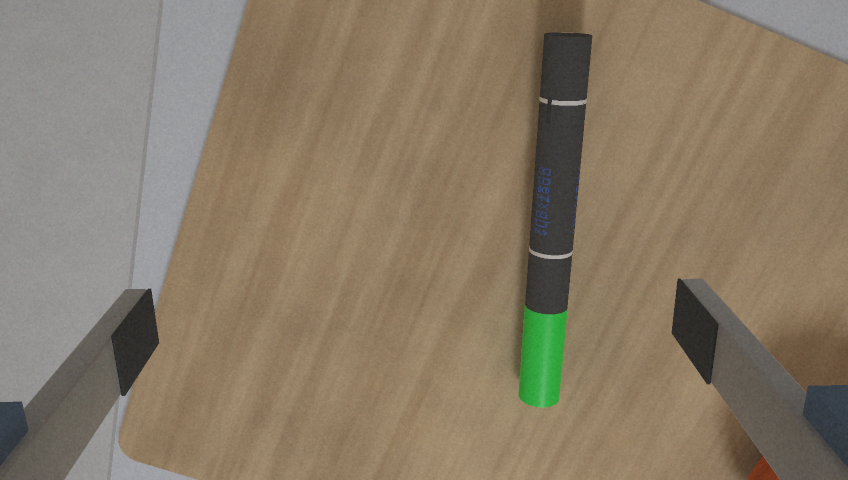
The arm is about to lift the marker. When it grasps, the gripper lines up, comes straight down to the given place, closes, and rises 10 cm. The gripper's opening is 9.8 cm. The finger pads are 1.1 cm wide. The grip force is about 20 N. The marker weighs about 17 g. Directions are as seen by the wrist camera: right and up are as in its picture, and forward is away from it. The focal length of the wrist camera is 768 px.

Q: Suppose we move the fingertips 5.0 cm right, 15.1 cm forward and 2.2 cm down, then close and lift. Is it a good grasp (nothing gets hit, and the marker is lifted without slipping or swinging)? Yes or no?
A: Yes

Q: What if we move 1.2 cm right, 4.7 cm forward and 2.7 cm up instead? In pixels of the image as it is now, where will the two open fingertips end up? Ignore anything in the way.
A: (270, 189) and (662, 182)
